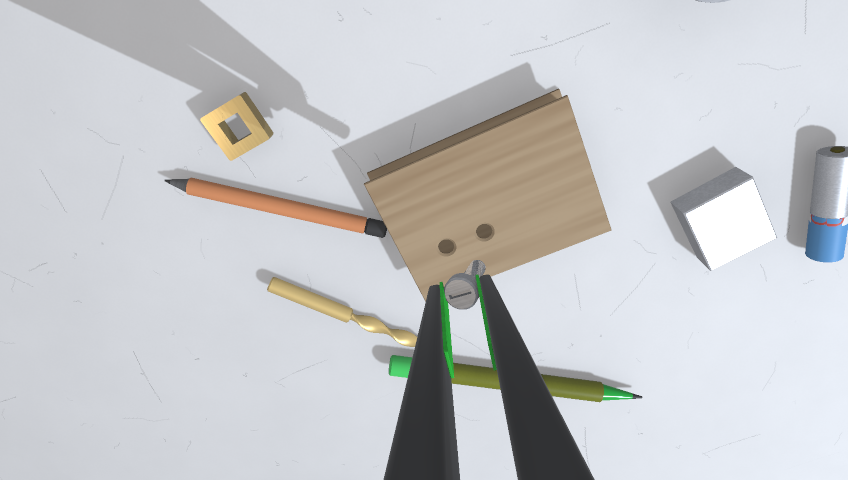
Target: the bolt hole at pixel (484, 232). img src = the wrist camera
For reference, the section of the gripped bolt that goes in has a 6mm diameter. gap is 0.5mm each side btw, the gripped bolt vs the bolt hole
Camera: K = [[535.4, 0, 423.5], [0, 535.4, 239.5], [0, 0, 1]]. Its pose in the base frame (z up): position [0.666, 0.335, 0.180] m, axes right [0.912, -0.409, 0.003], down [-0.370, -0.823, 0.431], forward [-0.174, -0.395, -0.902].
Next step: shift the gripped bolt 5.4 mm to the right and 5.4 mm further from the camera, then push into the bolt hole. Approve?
No. Tilt the gripped bolt's back end 17.5° to the right and 10.4° further from the camera, pivoting on its leading end. Then make that move, and push it straight in.
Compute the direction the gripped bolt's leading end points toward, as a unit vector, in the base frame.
[0.26, -0.22, -0.94]
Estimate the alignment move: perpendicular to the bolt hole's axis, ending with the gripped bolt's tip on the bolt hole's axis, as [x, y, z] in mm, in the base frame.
[4.3, -6.3, 0.0]
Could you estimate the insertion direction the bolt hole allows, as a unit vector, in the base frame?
[0.00, 0.00, -1.00]
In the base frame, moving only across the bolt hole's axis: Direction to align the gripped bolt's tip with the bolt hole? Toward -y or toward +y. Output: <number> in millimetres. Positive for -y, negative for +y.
6.3
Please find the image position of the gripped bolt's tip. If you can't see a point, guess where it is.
(478, 267)
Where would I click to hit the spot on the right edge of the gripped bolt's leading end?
(485, 266)
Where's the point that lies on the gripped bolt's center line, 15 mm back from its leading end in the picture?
(467, 283)
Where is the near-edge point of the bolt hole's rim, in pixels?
(482, 225)
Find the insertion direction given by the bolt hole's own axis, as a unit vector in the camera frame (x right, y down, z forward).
[0.00, -0.43, 0.90]
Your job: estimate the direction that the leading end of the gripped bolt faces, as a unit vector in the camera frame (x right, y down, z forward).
[0.33, -0.32, 0.89]
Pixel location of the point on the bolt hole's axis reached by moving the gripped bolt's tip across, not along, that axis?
(495, 276)
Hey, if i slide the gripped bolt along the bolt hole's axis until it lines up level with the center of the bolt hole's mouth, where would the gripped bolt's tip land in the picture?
(469, 223)
